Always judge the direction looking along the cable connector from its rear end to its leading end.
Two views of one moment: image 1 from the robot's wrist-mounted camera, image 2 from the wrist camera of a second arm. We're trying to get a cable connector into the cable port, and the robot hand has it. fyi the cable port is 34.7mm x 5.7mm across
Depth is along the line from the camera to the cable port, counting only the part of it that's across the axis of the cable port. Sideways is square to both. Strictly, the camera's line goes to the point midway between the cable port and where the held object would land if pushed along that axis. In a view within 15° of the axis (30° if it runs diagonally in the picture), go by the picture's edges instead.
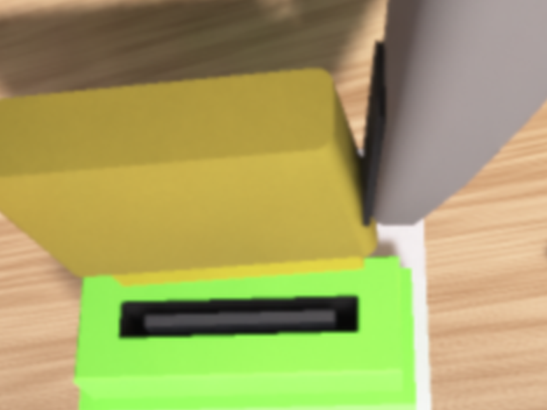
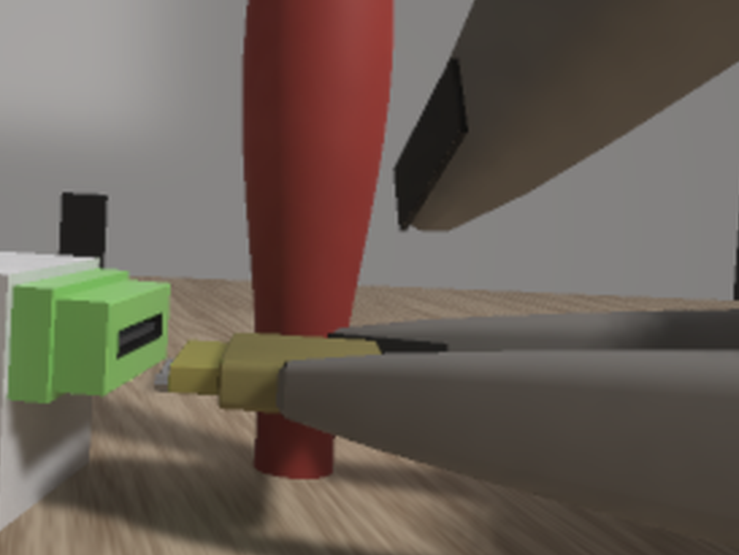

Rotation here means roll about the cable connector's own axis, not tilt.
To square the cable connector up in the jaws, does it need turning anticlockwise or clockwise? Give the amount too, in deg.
0°
